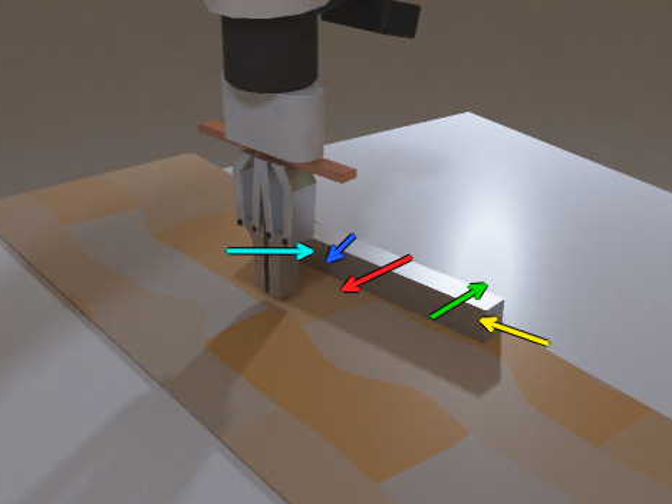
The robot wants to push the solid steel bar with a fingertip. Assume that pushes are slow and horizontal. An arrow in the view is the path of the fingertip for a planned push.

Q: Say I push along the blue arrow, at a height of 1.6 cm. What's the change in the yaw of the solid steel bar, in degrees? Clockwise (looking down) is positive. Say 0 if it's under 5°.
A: -18
